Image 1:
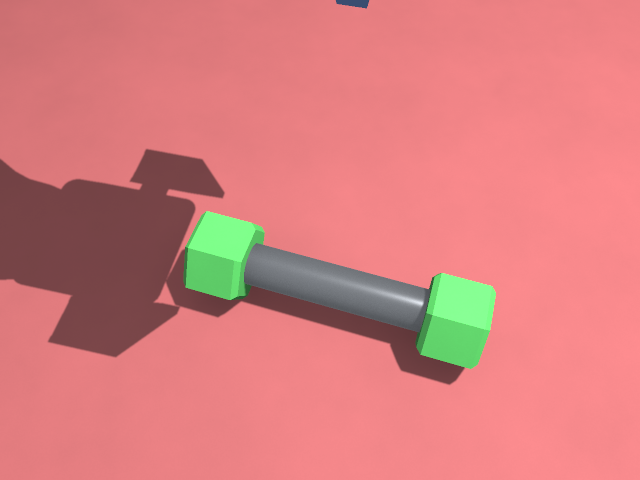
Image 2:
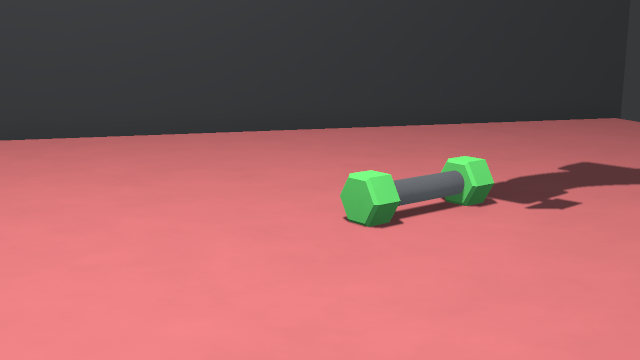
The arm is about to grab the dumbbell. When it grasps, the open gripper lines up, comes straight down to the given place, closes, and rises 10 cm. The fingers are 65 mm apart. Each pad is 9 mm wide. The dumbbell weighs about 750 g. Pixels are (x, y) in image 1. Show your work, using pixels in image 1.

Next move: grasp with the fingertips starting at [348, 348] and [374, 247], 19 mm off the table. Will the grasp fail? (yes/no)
Way in: clear.
The fingers overlap it by 15 mm from their tips.
Width at the pads: 23 mm
Once gripped, the pads press on it head-on.
Weight: about 750 g
Center of mass: [336, 286], 15 mm horizontally from the middle of where it's gripped
The pads can hold that.
Answer: no
